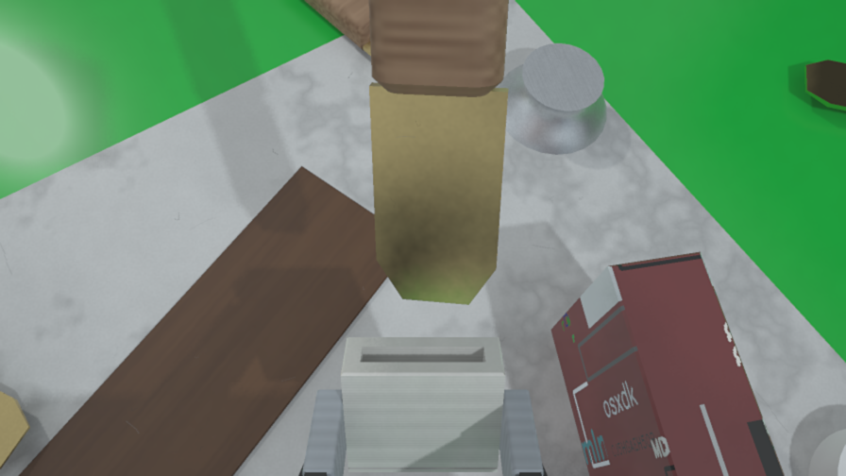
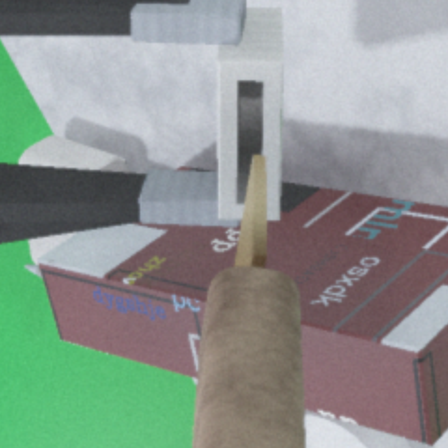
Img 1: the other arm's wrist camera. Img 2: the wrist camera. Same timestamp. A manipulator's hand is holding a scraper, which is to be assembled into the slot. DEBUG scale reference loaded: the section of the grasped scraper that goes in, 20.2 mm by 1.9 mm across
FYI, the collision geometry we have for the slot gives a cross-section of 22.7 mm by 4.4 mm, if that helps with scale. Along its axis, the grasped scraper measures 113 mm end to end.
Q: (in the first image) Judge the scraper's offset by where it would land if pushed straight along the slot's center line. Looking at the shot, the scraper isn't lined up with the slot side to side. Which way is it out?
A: Right
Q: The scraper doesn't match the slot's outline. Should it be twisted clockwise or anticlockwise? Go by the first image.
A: anticlockwise
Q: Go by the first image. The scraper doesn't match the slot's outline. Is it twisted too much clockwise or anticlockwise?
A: clockwise
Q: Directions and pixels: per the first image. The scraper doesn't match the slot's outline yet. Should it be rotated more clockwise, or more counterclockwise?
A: It should be rotated more counterclockwise.
